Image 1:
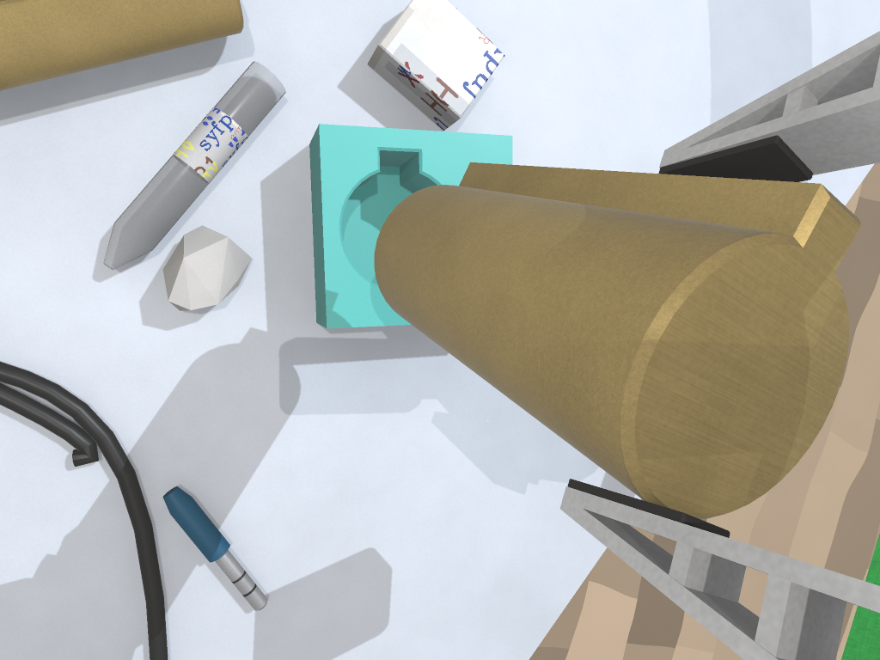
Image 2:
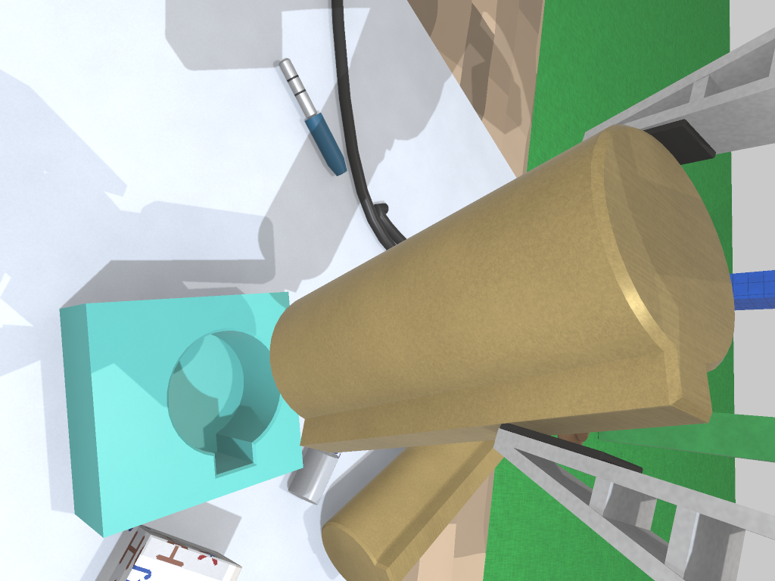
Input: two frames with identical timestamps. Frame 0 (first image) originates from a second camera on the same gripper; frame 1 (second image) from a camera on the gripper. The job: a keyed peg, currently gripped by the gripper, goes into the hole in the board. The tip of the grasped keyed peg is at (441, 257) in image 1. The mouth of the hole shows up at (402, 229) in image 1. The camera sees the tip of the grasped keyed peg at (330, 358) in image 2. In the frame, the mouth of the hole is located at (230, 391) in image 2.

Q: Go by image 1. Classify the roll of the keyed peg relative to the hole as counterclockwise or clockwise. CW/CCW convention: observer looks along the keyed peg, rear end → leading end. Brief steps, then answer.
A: Across its leading end, its midline runs from (407, 328) to (476, 185)
Matched to the hole, that would run from (437, 333) to (445, 176)
So it's rolled about 25° clockwise
=> clockwise
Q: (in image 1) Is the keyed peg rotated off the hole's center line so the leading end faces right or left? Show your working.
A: Leading end at (441, 257)
50 mm back along its center line: (534, 297)
If it were straight, that would be at (517, 248)
The difference has a component of 20.4 px right
At about 4.28 px/mm, that's 20.4 / 4.28 = 4.8 mm
Its rear end leans asin(4.8 / 50) = 6° that way, so its leading end points left
=> left
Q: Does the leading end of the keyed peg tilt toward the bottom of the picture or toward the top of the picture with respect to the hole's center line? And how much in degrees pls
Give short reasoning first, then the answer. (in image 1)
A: Leading end at (441, 257)
50 mm back along its center line: (534, 297)
If it were straight, that would be at (517, 248)
The difference has a component of 49.0 px toward the bottom of the picture
At about 4.76 px/mm, that's 49.0 / 4.76 = 10.3 mm
Its rear end leans asin(10.3 / 50) = 12° that way, so its leading end points toward the top of the picture
=> 12 degrees up
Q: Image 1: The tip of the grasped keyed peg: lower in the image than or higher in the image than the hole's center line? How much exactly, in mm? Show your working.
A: Leading end at (441, 257), hole at (402, 229)
Gap along the axis ≈ 57.5 mm
Pushed straight in, it lands at (393, 263)
Its miss has a component of 34.2 px toward the bottom of the picture
Scale that way ≈ 2.65 px/mm
Offset = 34.2 / 2.65 = 12.9 mm
=> 12.9 mm lower
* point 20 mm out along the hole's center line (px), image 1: (416, 224)
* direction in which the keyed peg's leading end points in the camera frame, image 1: [-0.40, -0.28, 0.88]
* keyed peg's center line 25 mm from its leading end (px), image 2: (378, 341)
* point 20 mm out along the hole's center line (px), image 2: (258, 394)
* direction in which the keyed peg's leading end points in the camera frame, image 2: [-0.60, 0.28, 0.75]
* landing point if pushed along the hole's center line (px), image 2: (236, 355)
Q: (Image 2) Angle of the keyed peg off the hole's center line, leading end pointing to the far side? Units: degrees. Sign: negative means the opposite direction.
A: +8
